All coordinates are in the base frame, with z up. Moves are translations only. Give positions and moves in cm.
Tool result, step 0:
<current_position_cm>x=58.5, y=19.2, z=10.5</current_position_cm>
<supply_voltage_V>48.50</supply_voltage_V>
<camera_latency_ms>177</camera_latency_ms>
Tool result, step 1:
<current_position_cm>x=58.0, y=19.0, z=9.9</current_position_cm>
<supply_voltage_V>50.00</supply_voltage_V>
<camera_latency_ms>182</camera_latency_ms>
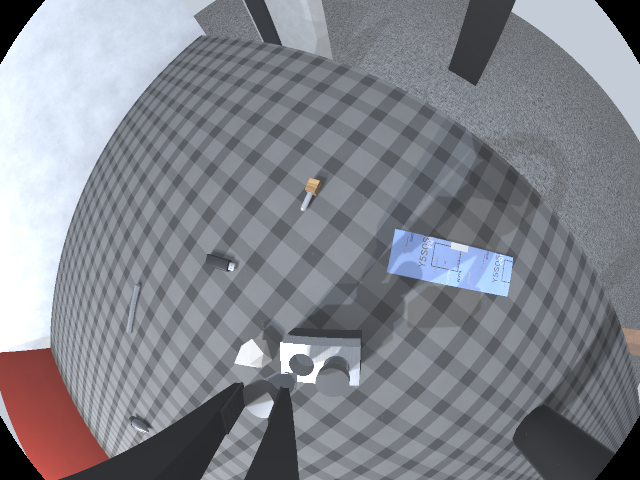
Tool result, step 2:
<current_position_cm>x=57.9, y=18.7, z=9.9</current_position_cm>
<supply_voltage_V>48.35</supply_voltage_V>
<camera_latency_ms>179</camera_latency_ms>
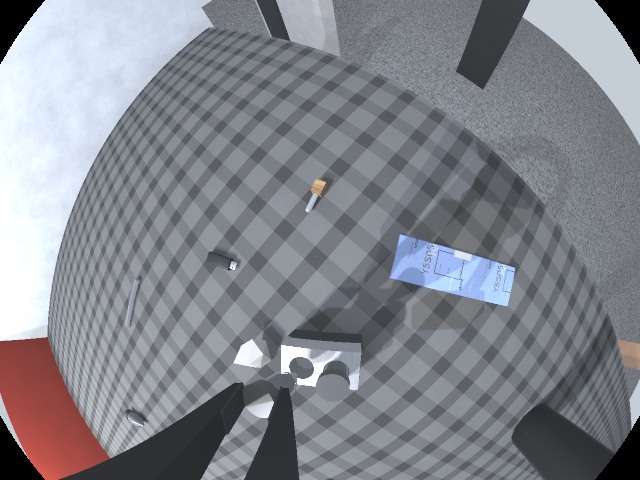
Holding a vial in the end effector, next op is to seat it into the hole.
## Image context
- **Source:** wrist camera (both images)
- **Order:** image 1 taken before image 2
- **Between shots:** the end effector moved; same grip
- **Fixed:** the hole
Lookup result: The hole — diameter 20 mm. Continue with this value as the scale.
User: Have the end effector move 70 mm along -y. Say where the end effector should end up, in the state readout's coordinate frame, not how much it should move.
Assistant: x=57.9, y=11.7, z=9.9
